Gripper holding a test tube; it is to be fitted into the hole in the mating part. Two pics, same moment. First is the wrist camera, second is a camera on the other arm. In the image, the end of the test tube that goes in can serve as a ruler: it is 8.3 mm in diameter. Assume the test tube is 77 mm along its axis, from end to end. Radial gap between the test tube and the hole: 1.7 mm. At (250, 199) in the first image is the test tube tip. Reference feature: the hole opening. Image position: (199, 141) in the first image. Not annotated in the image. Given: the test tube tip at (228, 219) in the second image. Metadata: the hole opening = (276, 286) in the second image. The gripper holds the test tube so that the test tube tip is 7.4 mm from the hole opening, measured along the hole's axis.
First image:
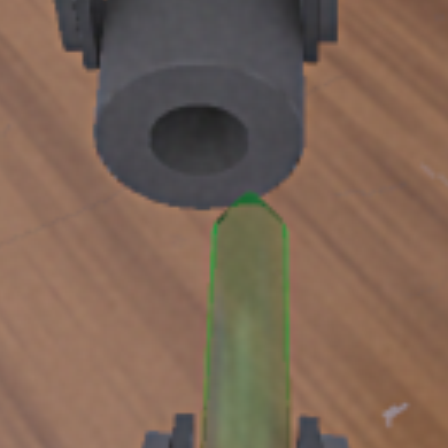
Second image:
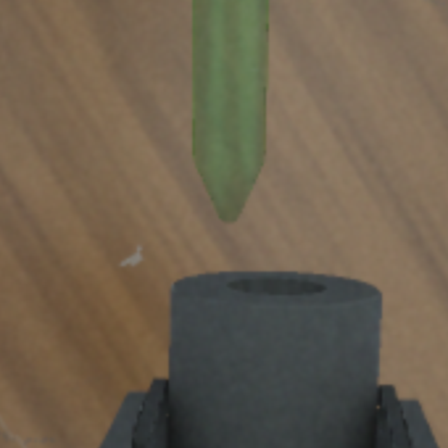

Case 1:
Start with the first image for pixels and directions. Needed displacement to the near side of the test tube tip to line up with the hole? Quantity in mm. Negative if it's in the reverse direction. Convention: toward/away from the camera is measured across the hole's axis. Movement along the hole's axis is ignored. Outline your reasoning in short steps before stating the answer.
The first image: tip at (250, 199), hole at (199, 141)
The second image: tip at (228, 219), hole at (276, 286)
Let g be the gap along the axis, d the offset away from the first image's camera, and s the offset to the right in the first image
s ≈ 6.0 mm
In the first image it looks 6.4 mm out along the axis: 0.71 g + 0.7 d - 0.02 s = 6.4
In the second image it looks 7.7 mm out along the axis: 0.99 g + 0.16 d + 0.01 s = 7.7
Solving: g = 7.4 mm, d = 1.8 mm
Final answer: 1.8

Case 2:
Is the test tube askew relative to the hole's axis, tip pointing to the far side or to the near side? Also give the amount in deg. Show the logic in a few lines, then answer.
If it were straight, the test tube would be seen about 48° from end-on
It's seen about 33° from end-on
Its rear end leans 48 - 33 = 15° to the near side, so its tip points to the far side
Final answer: Far side, 15°

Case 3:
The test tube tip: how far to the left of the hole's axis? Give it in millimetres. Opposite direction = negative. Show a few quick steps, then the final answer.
Tip at (250, 199), hole at (199, 141)
Gap along the axis ≈ 7.4 mm
Pushed straight in, it lands at (250, 152)
Its miss has a component of 51.7 px right
Scale that way ≈ 8.61 px/mm
Offset = 51.7 / 8.61 = 6.0 mm
Final answer: -6.0
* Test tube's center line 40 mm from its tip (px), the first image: (246, 434)
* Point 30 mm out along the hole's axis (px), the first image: (191, 348)
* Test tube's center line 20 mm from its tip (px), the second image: (230, 50)
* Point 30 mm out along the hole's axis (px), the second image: (285, 23)
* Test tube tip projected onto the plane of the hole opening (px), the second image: (226, 281)

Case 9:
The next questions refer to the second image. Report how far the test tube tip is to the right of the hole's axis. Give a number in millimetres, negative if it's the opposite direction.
-5.8

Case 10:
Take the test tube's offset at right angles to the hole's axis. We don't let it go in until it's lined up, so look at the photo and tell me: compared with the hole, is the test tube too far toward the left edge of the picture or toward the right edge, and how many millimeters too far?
Toward the left edge, 5.8 mm
